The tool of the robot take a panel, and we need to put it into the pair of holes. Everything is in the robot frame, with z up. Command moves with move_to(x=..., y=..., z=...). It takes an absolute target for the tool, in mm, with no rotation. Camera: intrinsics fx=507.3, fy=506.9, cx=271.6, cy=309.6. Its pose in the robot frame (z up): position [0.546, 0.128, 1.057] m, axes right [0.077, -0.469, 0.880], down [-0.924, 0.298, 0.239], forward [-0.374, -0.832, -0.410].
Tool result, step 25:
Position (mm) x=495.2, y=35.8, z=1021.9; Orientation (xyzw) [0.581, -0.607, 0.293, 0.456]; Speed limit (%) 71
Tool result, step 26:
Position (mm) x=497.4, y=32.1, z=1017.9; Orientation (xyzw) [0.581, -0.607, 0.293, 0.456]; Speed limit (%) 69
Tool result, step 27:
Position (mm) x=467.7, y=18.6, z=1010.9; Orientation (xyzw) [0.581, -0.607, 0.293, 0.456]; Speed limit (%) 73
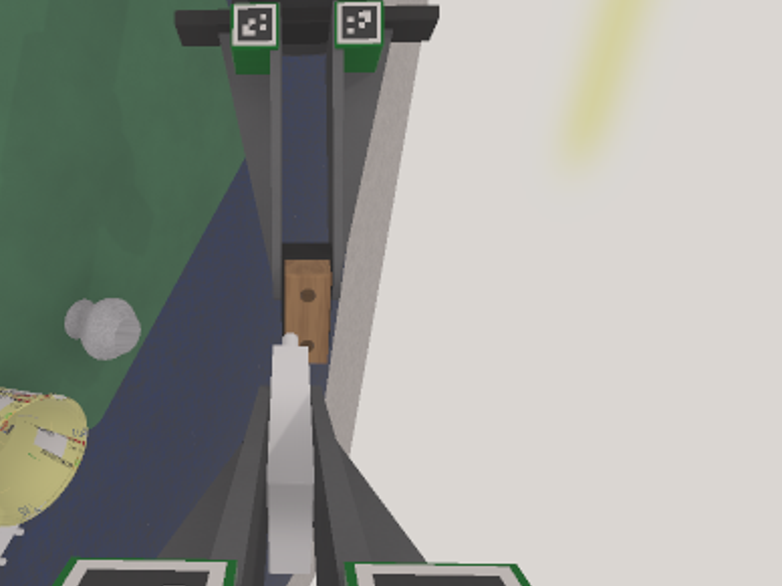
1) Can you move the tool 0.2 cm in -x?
move_to(x=465.7, y=18.6, z=1010.9)

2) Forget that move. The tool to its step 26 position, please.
move_to(x=497.4, y=32.1, z=1017.9)
